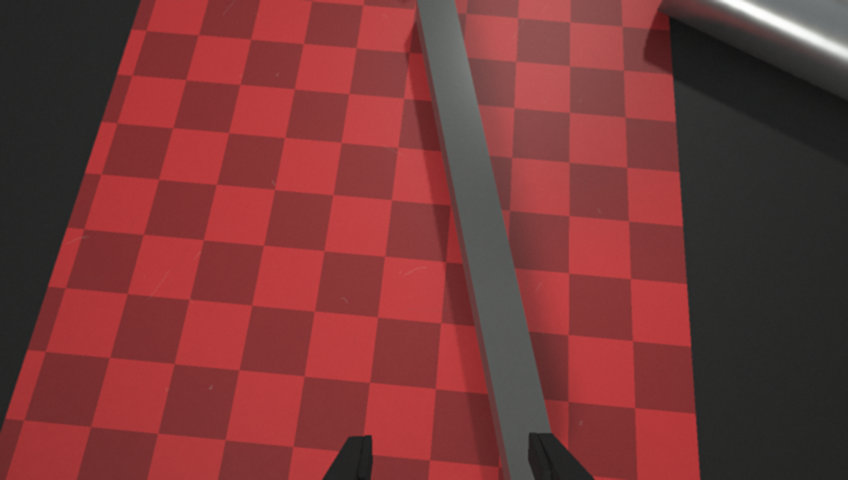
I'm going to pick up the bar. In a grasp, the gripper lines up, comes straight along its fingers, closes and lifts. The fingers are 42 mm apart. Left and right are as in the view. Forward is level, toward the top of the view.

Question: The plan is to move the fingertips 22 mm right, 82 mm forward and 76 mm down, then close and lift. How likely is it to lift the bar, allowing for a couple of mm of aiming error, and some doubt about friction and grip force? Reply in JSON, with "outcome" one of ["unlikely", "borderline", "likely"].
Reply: {"outcome": "likely"}
